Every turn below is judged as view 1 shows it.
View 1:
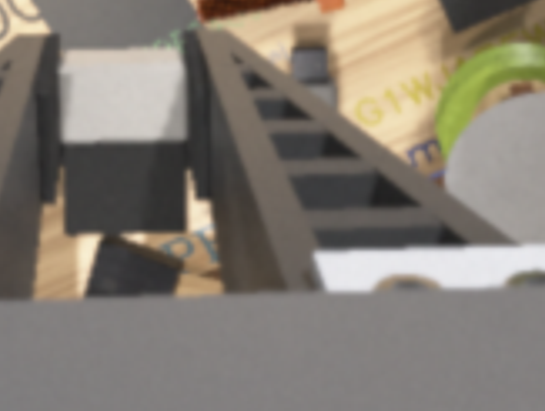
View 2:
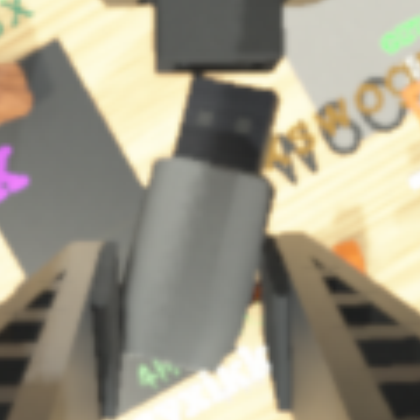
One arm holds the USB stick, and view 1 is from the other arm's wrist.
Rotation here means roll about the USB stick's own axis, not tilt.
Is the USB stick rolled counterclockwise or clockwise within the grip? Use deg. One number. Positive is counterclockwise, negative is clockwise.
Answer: -12.2
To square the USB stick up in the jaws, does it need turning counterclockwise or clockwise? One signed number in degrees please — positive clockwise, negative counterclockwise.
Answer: -12.2
